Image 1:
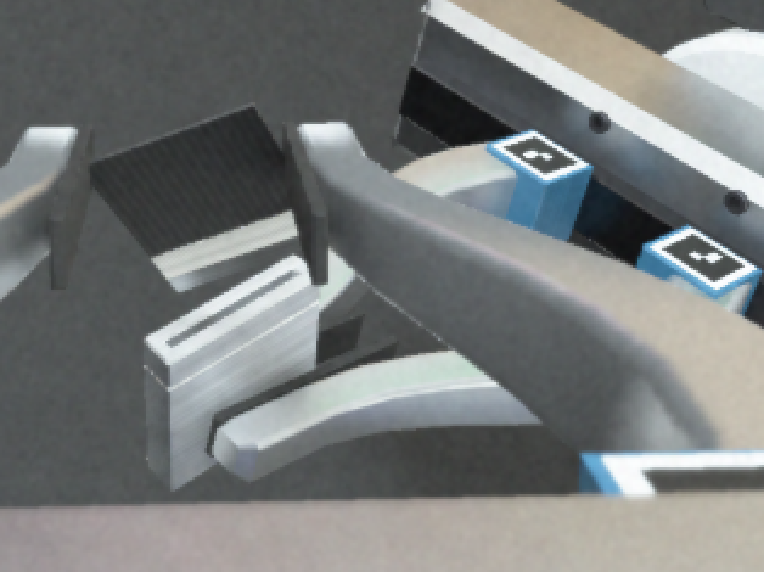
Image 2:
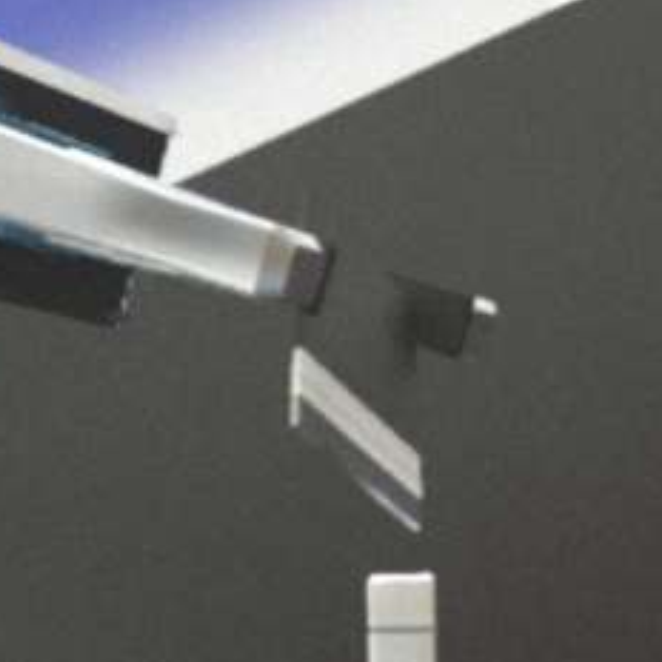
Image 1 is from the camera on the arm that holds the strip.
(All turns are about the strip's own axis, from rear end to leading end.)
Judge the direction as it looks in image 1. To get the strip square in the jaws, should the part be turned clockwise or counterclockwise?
clockwise
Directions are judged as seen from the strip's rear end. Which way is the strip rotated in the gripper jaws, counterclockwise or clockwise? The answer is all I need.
counterclockwise
